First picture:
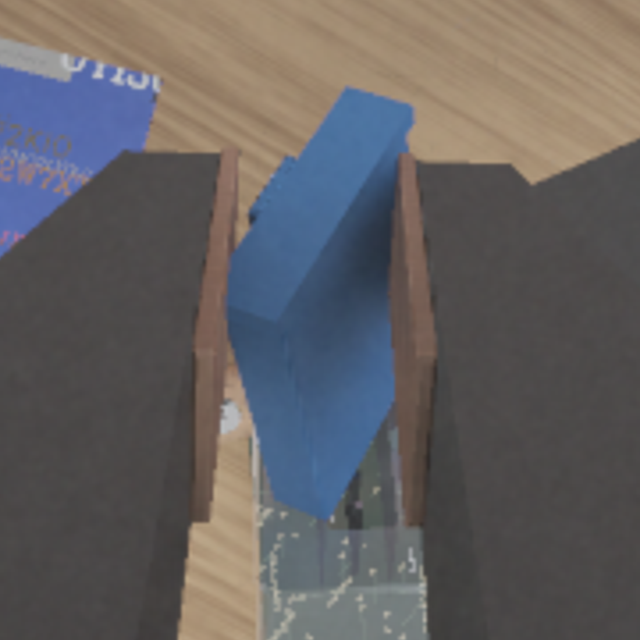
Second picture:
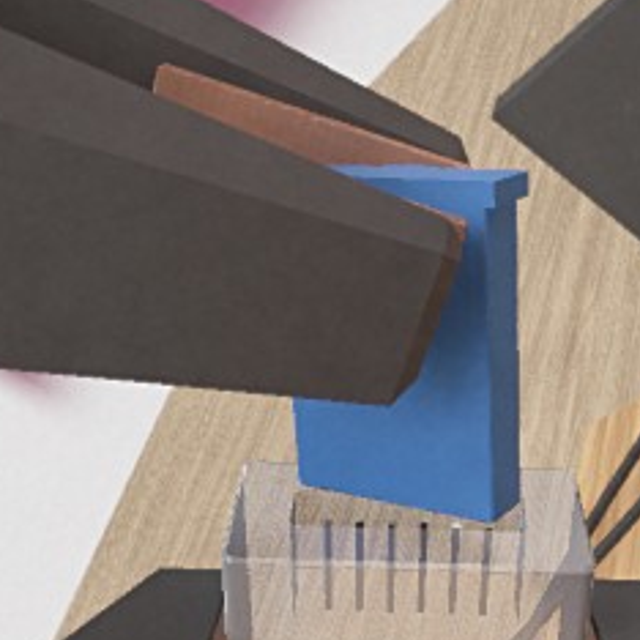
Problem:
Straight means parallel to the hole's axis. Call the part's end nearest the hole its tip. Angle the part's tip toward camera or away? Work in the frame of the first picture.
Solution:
toward

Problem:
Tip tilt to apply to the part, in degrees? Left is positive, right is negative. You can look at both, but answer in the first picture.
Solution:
+9°

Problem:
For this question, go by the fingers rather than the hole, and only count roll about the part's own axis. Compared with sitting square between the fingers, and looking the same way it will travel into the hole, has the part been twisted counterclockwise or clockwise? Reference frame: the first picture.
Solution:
clockwise

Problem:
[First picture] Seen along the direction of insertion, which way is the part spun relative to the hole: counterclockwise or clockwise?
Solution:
It's spun clockwise.

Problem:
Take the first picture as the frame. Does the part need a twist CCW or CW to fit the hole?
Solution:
It needs a 31° twist CCW.
